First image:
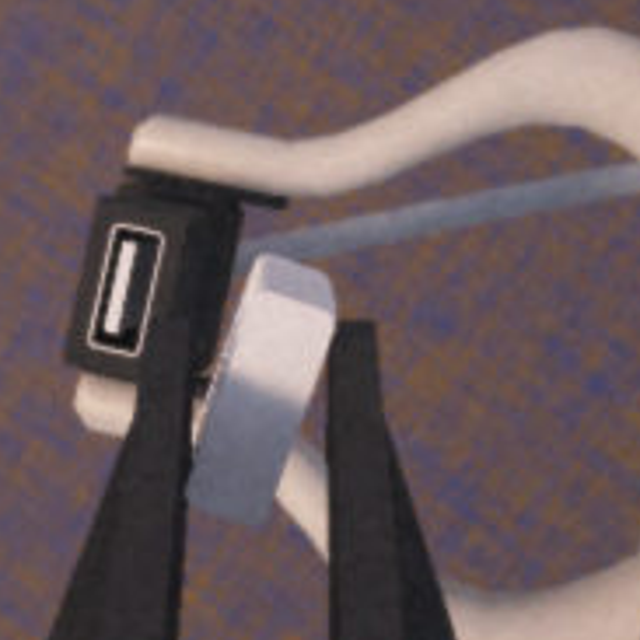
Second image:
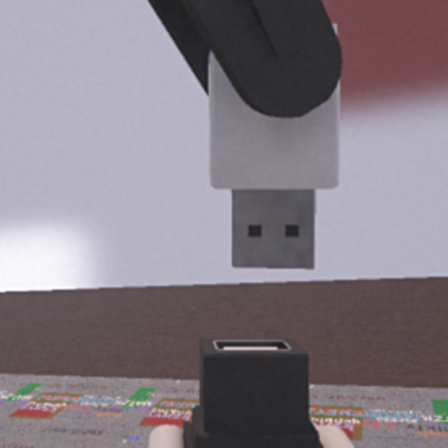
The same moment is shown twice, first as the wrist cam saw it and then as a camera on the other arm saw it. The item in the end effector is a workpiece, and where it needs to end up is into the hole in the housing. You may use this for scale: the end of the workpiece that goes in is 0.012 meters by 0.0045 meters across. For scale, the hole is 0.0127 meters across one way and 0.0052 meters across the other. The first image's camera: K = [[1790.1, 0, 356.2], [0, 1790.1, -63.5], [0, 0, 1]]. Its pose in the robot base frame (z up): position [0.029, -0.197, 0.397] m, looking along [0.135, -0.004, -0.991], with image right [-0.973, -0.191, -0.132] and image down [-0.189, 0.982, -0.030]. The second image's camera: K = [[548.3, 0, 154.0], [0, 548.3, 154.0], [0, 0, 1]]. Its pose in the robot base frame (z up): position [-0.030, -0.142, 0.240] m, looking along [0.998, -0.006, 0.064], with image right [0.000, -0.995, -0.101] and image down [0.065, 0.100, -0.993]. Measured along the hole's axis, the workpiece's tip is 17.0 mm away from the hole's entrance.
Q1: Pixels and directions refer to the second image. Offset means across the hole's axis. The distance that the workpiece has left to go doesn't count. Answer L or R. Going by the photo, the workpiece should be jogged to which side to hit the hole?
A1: L

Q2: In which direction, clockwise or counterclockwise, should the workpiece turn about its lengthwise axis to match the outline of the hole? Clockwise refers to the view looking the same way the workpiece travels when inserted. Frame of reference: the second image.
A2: counterclockwise

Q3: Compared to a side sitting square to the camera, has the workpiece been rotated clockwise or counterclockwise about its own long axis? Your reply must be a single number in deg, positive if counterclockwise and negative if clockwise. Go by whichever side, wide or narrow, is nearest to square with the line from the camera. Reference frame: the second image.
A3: +4

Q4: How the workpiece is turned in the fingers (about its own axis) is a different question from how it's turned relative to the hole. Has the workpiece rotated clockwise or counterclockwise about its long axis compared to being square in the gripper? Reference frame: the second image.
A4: clockwise

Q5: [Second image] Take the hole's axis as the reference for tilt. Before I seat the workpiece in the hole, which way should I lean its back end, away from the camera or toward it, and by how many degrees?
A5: Away from the camera, by 10 degrees.

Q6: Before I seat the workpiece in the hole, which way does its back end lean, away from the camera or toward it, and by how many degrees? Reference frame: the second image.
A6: Toward the camera, by 10 degrees.

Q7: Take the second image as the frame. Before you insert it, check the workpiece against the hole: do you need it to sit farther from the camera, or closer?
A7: Farther
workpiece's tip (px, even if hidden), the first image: [262, 339]
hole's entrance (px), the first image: [126, 289]
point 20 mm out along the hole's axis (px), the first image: [76, 303]
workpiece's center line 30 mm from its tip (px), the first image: [260, 396]
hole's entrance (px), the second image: [251, 345]
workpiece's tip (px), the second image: [272, 264]
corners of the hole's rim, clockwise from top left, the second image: [214, 341], [282, 341], [289, 349], [218, 349]
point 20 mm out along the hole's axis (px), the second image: [250, 234]
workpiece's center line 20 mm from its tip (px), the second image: [272, 131]
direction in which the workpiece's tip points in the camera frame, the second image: [0.02, 0.99, 0.10]
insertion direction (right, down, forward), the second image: [0.00, 1.00, -0.06]
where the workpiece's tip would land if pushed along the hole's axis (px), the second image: [273, 379]
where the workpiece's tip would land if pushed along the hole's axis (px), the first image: [289, 324]
